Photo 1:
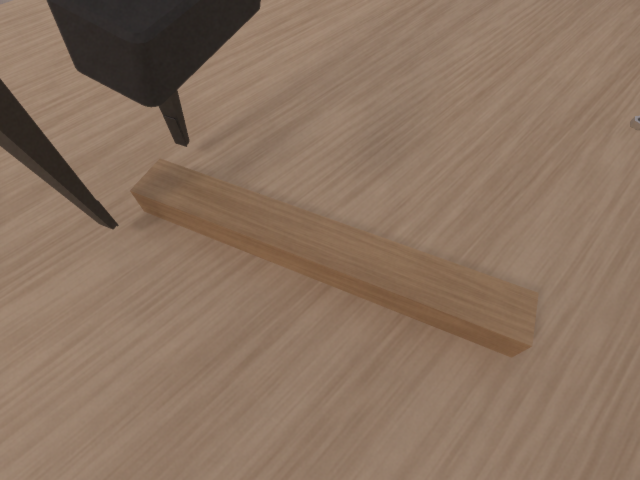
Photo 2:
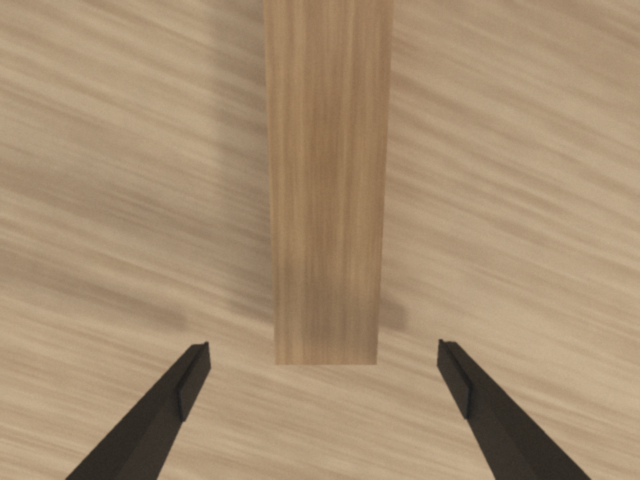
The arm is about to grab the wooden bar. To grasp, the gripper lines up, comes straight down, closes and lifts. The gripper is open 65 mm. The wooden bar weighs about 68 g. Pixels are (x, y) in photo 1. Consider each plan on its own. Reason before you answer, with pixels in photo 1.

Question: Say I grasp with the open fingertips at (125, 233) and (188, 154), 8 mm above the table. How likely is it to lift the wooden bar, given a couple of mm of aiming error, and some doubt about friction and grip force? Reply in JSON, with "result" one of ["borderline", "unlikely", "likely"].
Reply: Way in: clear.
The fingers overlap it by 12 mm from their tips.
Width at the pads: 27 mm
Once gripped, the pads press on it head-on.
Weight: about 68 g
Center of mass: (316, 247), 102 mm horizontally from the middle of where it's gripped
The pads can hold that.
Answer: {"result": "likely"}

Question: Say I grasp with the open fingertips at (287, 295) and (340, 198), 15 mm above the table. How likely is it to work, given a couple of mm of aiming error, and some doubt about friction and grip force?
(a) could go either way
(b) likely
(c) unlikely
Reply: Way in: clear.
The fingers overlap it by 5 mm from their tips.
Width at the pads: 26 mm
Once gripped, the pads press on it head-on.
Weight: about 68 g
Center of mass: (316, 247), 0 mm horizontally from the middle of where it's gripped
The pads can hold that.
Answer: b

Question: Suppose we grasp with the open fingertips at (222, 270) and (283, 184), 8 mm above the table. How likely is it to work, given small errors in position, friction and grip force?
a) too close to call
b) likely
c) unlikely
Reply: Way in: clear.
The fingers overlap it by 12 mm from their tips.
Width at the pads: 26 mm
Once gripped, the pads press on it head-on.
Weight: about 68 g
Center of mass: (316, 247), 38 mm horizontally from the middle of where it's gripped
The pads can hold that.
Answer: b
